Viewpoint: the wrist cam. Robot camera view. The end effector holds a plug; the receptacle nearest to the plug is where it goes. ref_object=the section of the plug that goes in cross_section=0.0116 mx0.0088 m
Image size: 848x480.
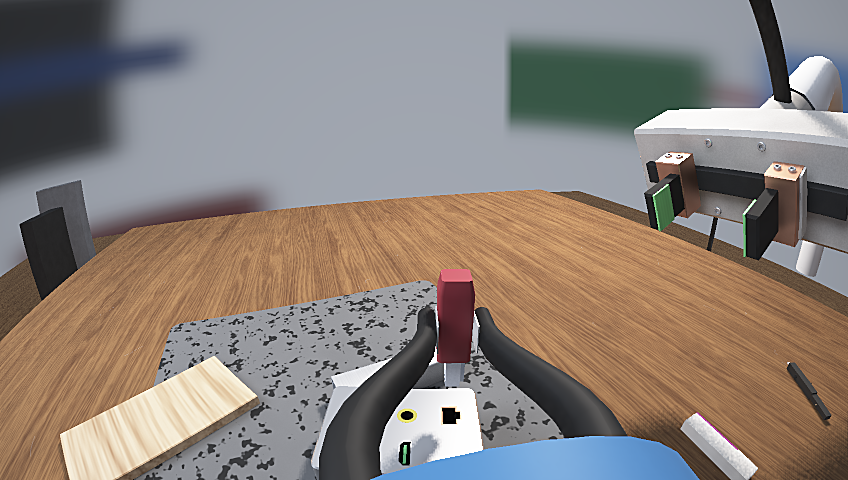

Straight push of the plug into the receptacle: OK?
Yes. It's lined up and straight, so slide it straight in.
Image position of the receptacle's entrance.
[449, 415]
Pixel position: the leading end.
[451, 378]
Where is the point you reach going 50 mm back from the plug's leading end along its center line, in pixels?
[455, 284]
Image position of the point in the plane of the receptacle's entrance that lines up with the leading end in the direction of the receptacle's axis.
[449, 415]
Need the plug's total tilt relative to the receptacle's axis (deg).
0°
